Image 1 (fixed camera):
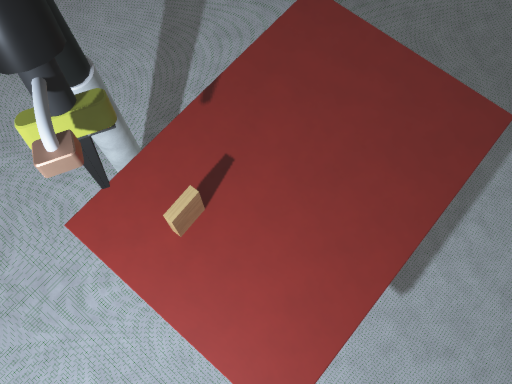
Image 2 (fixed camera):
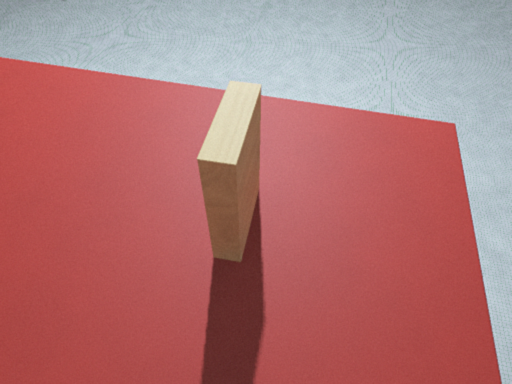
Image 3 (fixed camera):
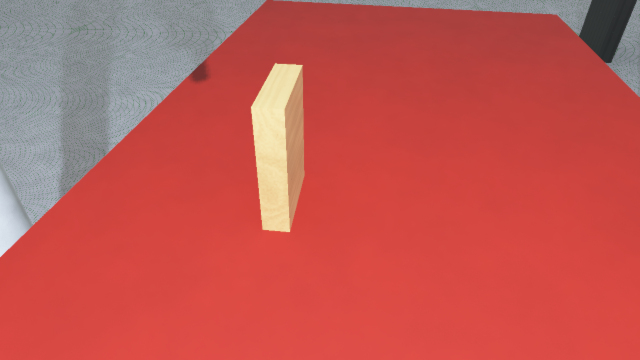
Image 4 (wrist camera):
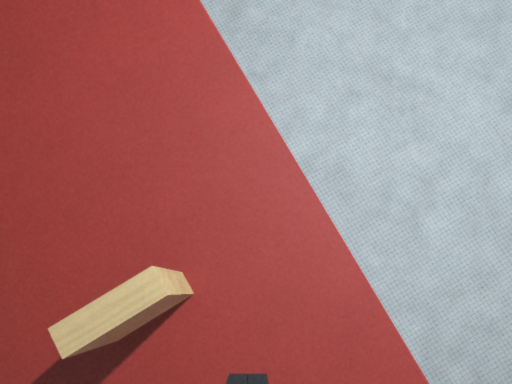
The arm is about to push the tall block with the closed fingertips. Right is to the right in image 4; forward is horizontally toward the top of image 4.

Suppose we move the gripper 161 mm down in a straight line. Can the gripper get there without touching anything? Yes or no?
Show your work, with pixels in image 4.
Path of the gripper's tip: (248, 382) to (259, 332)
Height above the table: 206 mm to 45 mm
Nothing is in the way.
Answer: Yes
